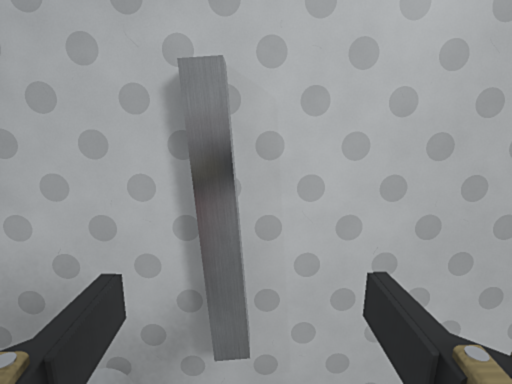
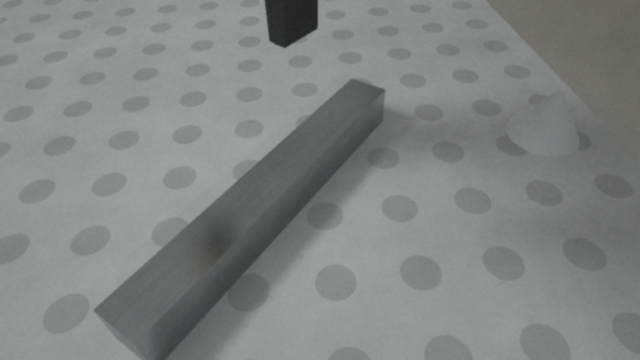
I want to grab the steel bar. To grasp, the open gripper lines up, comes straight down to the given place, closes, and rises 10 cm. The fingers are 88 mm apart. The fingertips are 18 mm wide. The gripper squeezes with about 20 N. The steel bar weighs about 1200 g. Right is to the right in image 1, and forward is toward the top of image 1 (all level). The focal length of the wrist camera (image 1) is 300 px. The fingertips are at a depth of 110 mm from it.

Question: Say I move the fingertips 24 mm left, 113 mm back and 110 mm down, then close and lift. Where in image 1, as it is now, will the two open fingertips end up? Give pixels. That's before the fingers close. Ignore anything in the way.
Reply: (162, 343) and (272, 342)

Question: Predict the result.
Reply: It swings in the fingers, since they grip too far from its center of mass.
